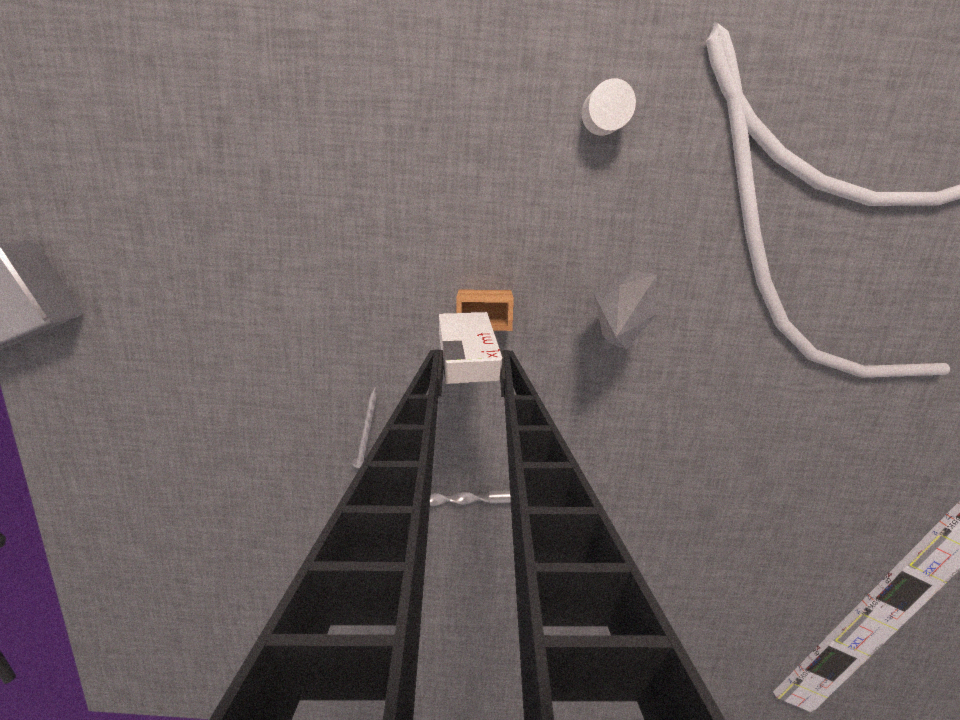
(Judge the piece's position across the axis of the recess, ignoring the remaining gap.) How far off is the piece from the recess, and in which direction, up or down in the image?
1.0 mm down
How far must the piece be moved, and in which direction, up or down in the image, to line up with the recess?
1.0 mm up
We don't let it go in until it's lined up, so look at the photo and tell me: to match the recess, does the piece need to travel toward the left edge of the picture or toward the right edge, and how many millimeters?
Toward the right edge, 8.2 mm
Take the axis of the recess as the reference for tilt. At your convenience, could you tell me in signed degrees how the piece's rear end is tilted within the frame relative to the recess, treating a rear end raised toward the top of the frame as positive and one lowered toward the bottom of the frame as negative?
-14°
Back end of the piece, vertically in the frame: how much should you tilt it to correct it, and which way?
14°, up
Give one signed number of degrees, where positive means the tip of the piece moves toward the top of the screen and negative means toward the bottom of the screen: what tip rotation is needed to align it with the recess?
-14
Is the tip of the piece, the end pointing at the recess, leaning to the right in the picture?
No
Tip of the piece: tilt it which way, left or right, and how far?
8° to the right
